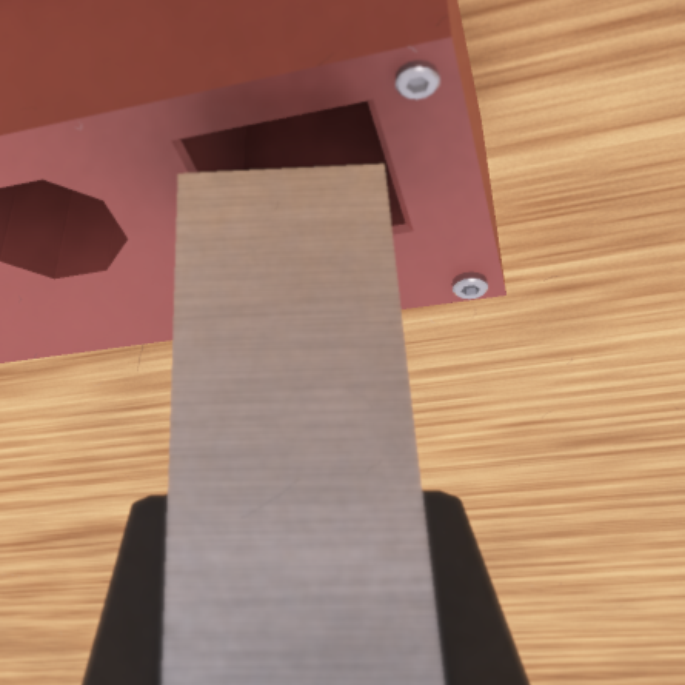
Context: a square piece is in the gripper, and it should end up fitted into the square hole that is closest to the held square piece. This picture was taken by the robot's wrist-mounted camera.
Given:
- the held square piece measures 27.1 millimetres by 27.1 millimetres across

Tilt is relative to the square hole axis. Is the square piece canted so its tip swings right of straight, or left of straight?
Left
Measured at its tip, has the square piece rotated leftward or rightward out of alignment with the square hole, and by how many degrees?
Leftward, 3.1°
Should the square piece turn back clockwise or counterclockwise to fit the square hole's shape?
counterclockwise
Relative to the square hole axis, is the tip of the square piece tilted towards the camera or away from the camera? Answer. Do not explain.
towards
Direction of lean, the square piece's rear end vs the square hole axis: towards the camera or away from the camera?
away
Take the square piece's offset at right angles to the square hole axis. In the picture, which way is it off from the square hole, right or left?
left
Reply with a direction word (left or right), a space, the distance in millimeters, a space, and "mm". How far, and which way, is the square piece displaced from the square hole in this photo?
left 2.0 mm
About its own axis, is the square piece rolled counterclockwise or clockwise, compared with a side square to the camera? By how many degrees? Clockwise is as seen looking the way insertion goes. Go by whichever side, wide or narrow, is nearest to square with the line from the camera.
0.0°
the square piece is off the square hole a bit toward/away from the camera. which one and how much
toward, 6.3 mm
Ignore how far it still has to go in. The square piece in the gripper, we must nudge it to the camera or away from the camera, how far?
Away from the camera, 6.3 mm.
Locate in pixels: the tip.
(282, 227)
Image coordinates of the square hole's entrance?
(297, 187)
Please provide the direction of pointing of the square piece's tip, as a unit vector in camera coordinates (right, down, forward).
[0.02, -0.83, 0.56]
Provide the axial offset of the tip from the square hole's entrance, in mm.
13.1 mm
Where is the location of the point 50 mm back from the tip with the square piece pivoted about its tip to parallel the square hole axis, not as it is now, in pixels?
(273, 573)
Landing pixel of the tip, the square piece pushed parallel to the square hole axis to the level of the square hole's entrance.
(284, 160)
